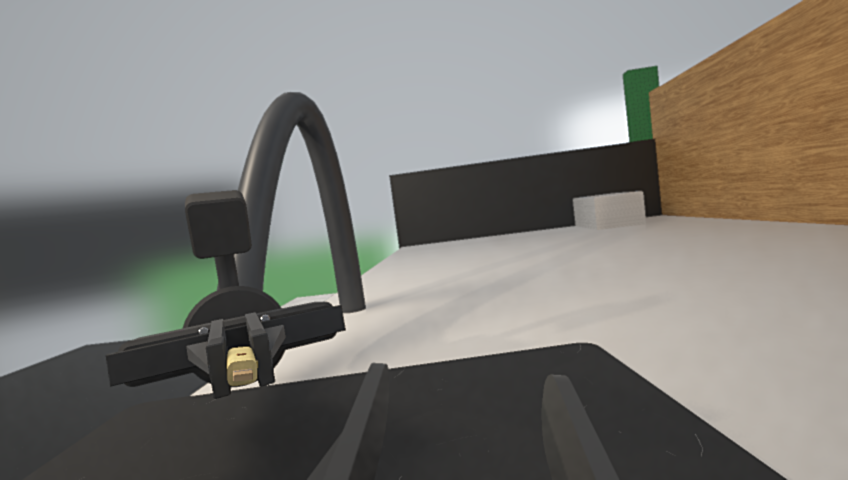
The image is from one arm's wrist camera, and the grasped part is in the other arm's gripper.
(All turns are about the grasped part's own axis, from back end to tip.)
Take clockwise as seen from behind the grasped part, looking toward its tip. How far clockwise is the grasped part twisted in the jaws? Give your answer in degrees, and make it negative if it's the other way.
-8.1

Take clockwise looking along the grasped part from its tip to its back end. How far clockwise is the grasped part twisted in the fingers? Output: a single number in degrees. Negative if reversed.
8.1

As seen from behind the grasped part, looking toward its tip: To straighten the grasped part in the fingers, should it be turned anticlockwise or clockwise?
clockwise
